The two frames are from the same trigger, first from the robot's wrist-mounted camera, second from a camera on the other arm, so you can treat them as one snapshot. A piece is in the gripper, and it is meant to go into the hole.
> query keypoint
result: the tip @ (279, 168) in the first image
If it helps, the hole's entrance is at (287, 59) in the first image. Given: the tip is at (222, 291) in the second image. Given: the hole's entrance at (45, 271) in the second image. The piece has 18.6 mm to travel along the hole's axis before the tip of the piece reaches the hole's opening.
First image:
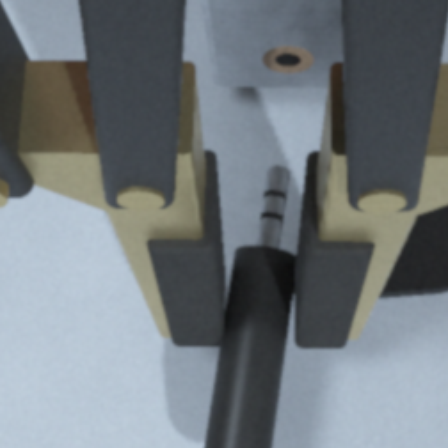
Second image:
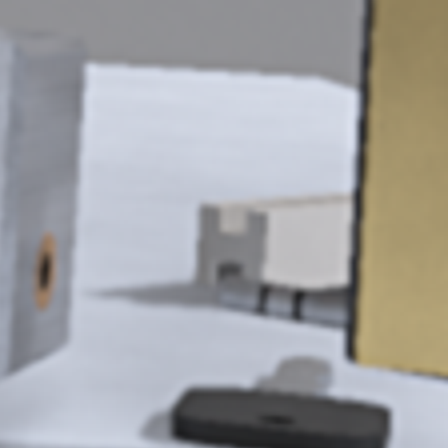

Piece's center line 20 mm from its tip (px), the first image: (260, 294)
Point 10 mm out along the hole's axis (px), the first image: (285, 117)
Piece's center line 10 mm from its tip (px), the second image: (319, 308)
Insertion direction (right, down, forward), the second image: [-0.93, -0.06, 0.36]
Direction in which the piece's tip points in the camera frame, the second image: [-0.89, -0.11, 0.45]
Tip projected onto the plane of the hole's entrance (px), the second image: (43, 271)
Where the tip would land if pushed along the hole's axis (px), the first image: (283, 59)
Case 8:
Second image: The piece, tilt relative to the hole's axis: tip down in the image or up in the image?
Up
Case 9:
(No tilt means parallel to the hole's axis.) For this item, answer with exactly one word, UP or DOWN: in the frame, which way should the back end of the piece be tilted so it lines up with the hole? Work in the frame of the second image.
UP
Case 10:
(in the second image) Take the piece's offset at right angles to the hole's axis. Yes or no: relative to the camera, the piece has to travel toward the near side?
No
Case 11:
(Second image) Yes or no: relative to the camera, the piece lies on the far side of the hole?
No
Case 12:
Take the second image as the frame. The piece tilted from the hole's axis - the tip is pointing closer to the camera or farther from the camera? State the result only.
Farther
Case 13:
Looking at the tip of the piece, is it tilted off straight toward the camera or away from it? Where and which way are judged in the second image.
Away
